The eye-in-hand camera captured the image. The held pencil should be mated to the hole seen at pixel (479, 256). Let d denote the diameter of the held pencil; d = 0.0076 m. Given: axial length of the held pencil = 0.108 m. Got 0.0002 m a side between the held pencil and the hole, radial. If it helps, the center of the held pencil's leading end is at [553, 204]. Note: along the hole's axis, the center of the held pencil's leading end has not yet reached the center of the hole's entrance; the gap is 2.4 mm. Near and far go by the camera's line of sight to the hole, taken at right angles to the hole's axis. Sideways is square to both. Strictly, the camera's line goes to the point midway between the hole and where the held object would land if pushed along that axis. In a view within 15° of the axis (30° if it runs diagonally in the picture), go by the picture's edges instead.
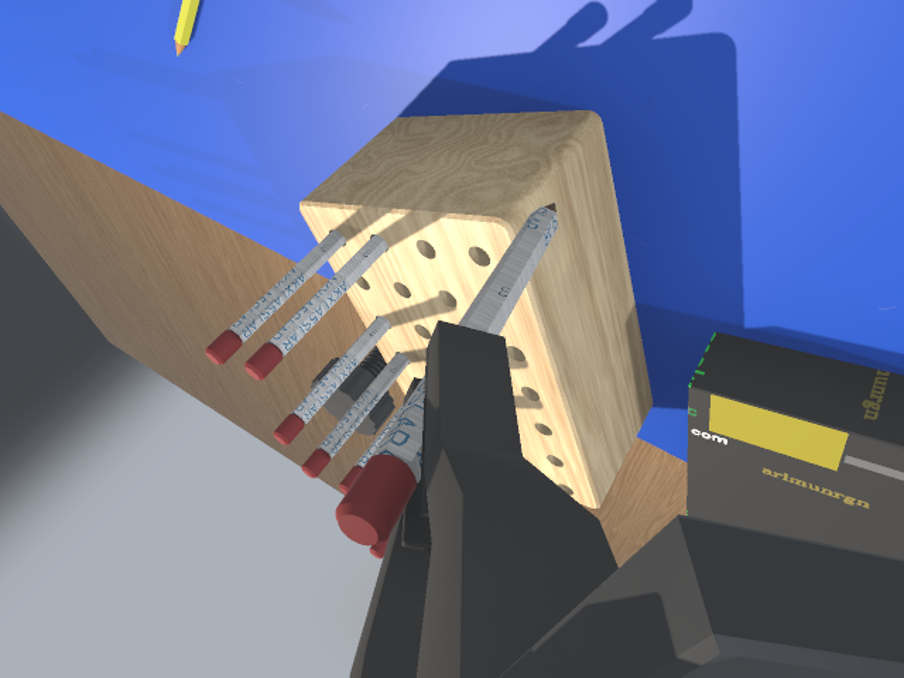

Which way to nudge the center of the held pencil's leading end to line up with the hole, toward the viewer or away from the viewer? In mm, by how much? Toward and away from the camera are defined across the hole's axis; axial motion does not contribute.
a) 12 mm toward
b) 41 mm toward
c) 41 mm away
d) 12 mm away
c
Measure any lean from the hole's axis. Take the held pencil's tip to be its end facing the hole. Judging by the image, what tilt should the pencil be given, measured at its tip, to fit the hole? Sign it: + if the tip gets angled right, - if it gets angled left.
3°
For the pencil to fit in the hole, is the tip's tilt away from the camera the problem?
Yes
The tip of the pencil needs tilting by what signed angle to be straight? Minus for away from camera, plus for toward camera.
+20°
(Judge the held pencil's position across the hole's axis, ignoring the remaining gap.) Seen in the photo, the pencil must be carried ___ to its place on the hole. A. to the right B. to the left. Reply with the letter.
B
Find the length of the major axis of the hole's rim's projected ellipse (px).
25 px
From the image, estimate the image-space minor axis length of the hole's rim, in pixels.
15 px
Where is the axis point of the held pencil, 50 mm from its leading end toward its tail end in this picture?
[495, 301]
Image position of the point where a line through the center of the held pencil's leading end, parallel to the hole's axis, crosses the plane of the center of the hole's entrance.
[558, 199]
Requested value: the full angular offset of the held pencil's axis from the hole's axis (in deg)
21°
